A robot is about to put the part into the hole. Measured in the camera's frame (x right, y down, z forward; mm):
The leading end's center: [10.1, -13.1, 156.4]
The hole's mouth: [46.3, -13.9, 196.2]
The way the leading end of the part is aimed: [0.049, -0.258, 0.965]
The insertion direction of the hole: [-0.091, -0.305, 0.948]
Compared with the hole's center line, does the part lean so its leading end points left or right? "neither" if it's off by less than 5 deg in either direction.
Right
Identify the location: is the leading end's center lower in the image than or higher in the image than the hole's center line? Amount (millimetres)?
Higher, 11.5 mm
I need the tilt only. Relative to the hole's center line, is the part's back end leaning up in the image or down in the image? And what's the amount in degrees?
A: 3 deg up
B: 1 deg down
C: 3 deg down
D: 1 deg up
A
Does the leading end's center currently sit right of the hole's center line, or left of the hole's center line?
Left
